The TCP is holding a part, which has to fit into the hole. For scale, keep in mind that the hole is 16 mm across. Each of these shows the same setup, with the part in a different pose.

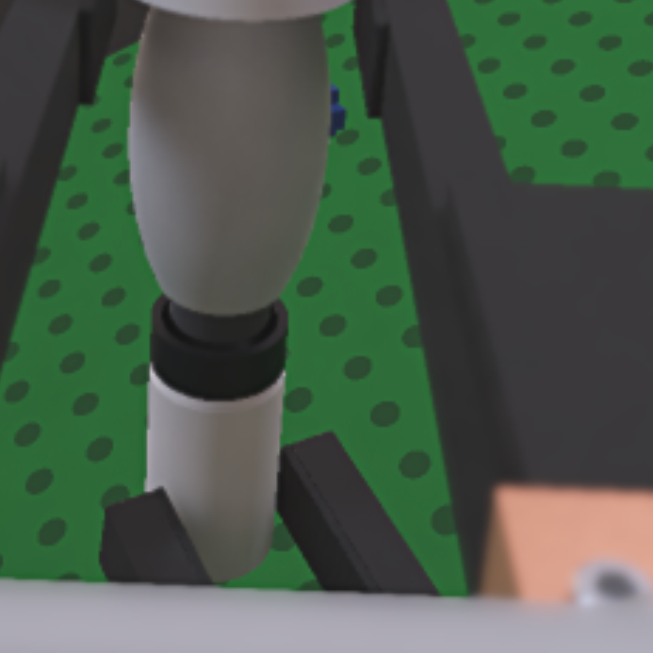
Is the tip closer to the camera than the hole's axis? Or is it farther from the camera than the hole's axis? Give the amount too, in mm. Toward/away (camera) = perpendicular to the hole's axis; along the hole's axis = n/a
0.0 mm
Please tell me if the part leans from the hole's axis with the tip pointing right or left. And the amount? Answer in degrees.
0°
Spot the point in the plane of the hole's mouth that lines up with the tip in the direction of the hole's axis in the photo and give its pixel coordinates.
[220, 315]

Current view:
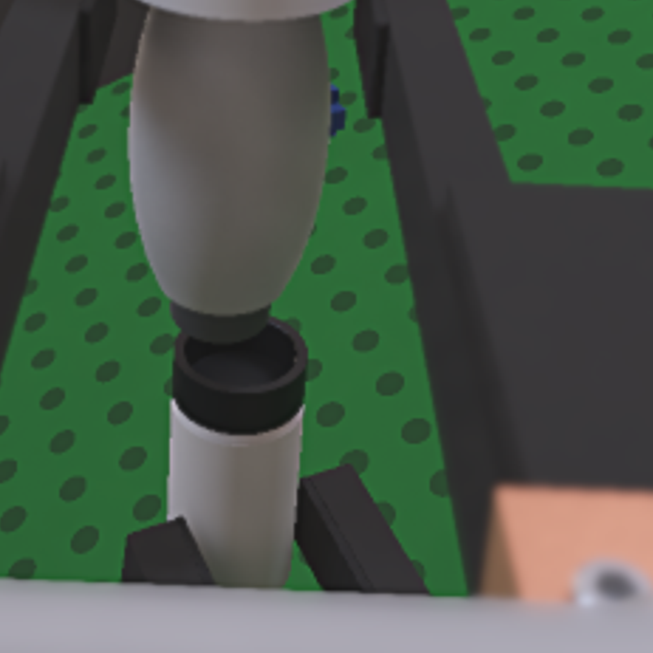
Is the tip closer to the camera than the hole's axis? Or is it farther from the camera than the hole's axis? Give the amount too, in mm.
closer, 2.0 mm
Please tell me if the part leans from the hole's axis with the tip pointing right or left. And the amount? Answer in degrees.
0°
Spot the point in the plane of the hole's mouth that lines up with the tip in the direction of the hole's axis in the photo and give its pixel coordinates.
[217, 357]

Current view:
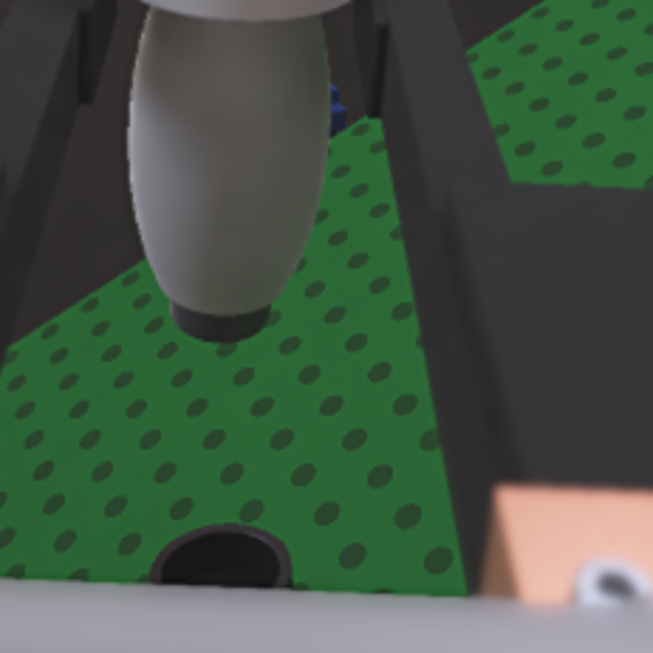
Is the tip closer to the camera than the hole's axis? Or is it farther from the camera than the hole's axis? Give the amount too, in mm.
farther, 14.0 mm
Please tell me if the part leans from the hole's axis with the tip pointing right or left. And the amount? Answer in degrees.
left, 7°
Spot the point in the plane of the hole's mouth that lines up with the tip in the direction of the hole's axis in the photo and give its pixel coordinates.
[236, 502]

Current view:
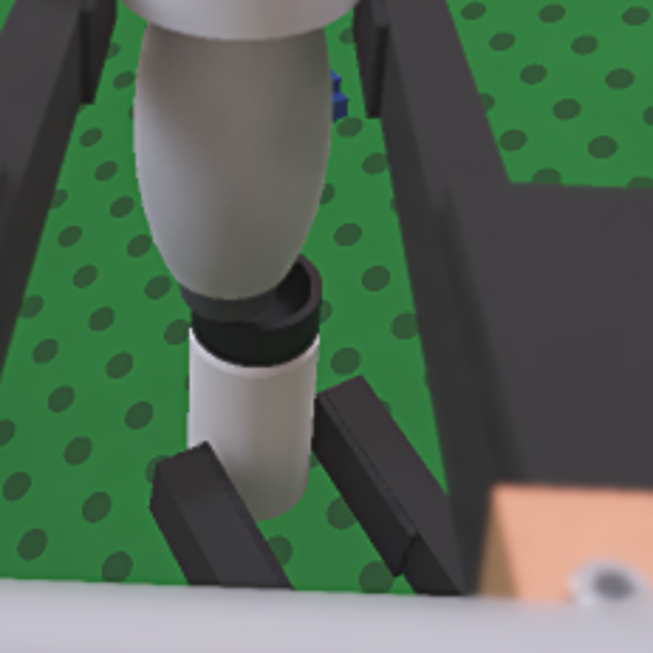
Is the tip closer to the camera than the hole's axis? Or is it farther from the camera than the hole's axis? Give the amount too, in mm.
closer, 2.2 mm
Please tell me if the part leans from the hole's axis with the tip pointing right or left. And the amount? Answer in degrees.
0°
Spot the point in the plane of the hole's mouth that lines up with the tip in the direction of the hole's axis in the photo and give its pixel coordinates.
[227, 292]

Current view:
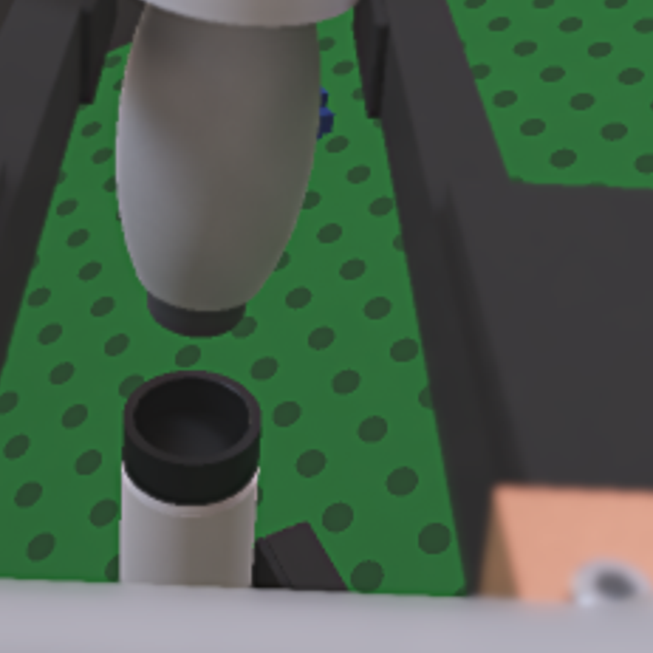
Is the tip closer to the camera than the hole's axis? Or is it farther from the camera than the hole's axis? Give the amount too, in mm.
farther, 7.7 mm
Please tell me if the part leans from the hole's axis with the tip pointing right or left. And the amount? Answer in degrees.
left, 4°
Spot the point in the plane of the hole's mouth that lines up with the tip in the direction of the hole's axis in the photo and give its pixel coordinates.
[192, 378]

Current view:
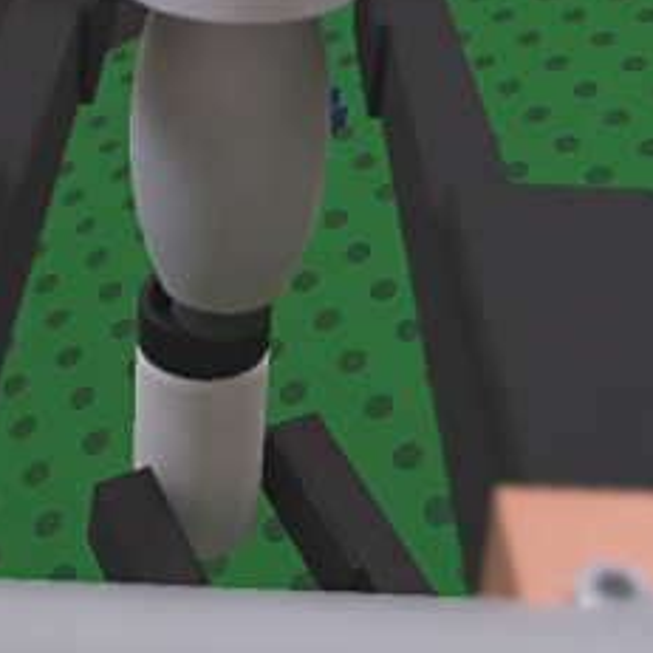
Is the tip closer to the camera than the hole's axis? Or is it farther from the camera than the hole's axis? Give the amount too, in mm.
closer, 3.7 mm
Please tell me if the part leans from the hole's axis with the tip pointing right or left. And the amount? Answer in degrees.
0°
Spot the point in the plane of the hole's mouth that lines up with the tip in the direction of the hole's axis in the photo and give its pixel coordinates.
[222, 312]

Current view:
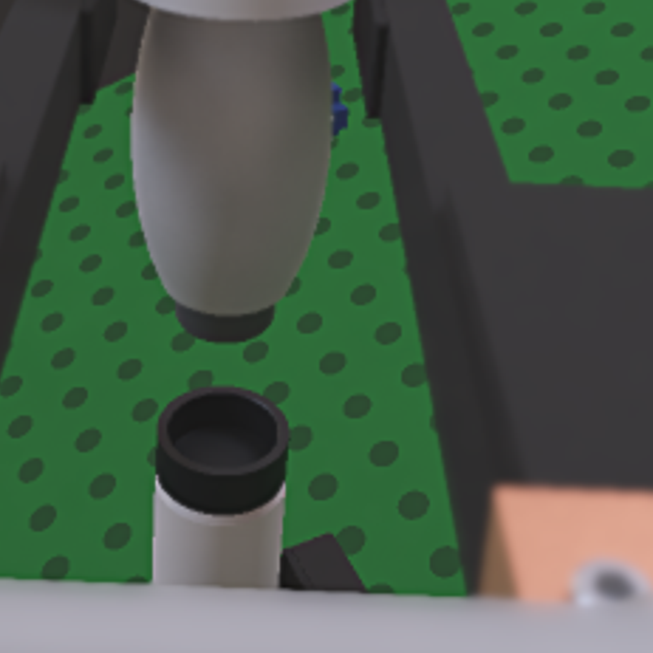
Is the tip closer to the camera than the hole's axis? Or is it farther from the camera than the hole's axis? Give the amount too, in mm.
closer, 0.1 mm
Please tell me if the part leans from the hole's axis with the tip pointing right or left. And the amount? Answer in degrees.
right, 1°
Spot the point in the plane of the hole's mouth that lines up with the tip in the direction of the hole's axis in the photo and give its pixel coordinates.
[218, 428]

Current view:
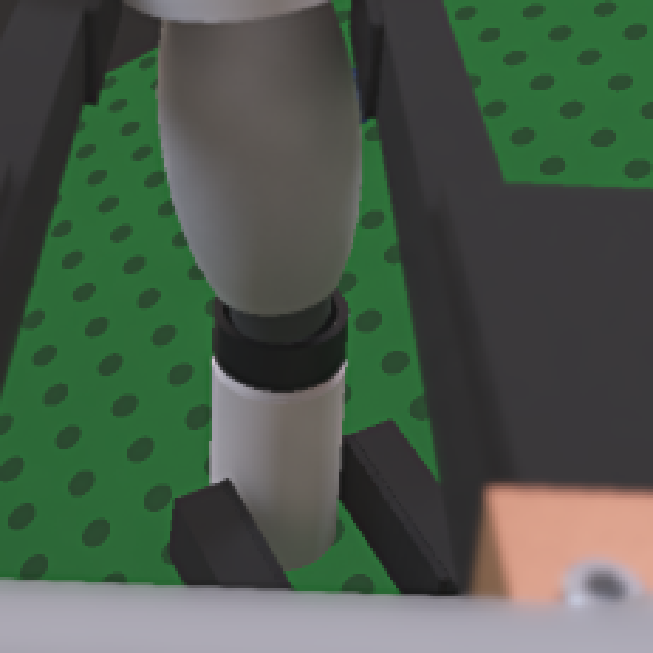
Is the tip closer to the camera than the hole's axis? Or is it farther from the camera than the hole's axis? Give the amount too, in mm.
closer, 2.8 mm
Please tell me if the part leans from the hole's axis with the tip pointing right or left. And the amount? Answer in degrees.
right, 7°
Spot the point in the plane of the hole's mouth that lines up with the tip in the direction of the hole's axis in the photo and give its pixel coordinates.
[281, 319]
